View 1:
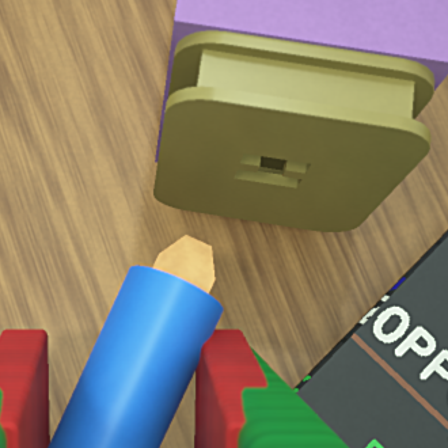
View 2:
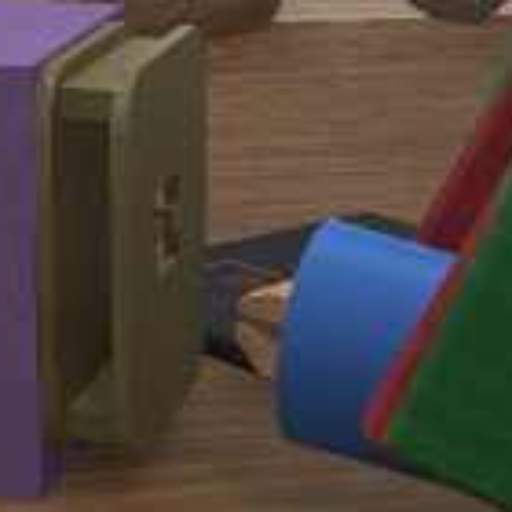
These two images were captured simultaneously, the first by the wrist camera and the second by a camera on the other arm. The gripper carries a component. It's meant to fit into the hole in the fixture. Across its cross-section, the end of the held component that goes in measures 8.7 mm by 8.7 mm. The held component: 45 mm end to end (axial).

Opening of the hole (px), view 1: (271, 171)
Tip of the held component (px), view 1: (197, 243)
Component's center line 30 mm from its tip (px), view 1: (110, 431)
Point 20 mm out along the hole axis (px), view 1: (254, 306)
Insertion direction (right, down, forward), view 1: [0.16, -0.95, 0.25]
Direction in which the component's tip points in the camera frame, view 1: [0.42, -0.90, 0.14]
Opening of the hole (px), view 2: (168, 225)
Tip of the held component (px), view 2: (245, 313)
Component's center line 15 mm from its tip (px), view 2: (375, 351)
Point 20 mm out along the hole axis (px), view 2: (353, 240)
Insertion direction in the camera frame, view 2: [-0.98, -0.10, 0.16]
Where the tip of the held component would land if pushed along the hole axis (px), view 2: (148, 305)
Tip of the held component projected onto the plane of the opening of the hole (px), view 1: (206, 177)
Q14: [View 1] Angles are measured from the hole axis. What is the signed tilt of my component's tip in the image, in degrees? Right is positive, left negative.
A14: 16°
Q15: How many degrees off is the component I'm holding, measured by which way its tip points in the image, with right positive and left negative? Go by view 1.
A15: 16°
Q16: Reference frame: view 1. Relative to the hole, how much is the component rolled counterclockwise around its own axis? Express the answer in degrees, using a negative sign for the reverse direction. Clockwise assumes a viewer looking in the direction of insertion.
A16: -1
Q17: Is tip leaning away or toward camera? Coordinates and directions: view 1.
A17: toward
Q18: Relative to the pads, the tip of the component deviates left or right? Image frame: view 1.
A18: Right
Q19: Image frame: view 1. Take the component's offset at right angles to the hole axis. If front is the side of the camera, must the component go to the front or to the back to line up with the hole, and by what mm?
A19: To the front, 5.3 mm.
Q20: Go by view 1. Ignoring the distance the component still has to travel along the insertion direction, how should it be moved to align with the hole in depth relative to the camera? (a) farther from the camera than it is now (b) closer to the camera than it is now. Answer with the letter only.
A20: b
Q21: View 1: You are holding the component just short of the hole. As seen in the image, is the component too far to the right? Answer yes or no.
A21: No
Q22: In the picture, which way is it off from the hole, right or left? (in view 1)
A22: left
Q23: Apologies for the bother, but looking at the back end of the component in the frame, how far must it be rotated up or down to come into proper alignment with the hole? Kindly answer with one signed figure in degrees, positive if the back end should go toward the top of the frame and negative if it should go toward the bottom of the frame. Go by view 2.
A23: +10°
